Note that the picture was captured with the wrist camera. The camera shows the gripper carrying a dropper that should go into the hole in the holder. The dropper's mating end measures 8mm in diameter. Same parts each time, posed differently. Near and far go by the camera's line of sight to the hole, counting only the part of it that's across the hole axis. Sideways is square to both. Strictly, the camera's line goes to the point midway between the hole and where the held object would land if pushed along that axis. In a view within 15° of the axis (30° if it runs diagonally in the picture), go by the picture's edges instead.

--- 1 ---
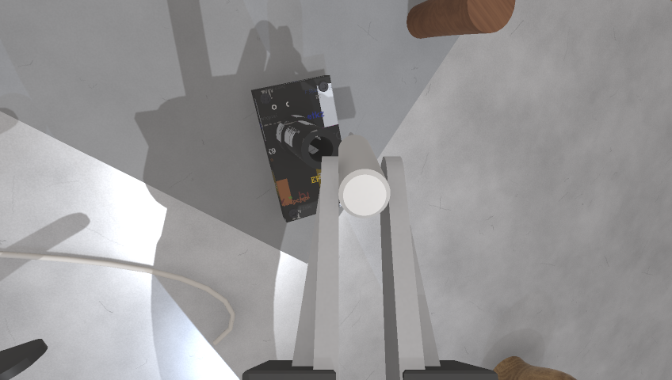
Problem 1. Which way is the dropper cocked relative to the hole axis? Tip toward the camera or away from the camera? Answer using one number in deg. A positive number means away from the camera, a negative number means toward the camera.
17

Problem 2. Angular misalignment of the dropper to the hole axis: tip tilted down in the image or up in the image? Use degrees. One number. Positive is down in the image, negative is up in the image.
-9

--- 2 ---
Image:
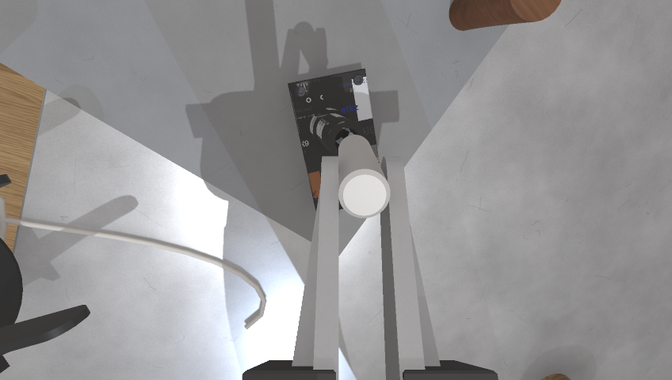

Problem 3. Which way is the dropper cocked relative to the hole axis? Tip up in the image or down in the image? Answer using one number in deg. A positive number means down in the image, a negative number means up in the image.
-1

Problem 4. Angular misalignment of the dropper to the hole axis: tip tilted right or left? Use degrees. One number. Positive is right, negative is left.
11

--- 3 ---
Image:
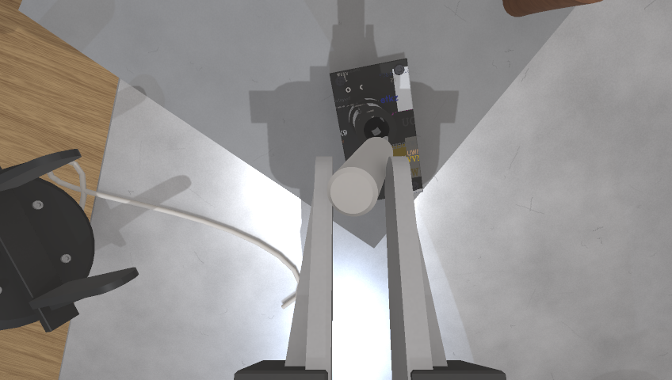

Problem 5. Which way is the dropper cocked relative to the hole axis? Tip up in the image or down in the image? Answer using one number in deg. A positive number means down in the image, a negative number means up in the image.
1

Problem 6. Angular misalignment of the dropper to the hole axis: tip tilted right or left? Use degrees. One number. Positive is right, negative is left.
12

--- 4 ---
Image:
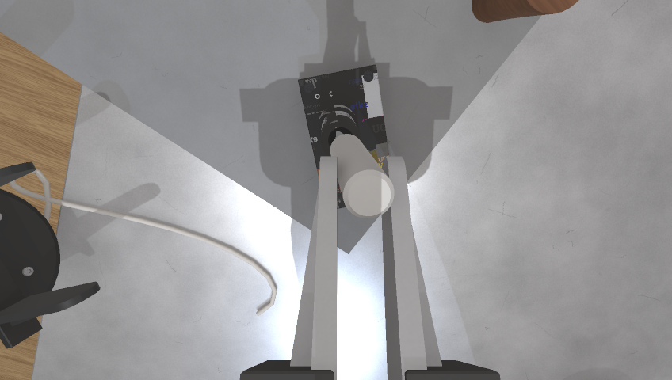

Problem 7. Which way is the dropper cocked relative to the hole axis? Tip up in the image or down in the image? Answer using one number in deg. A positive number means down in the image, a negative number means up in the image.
0

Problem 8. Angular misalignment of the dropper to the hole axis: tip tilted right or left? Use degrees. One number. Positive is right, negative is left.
-3
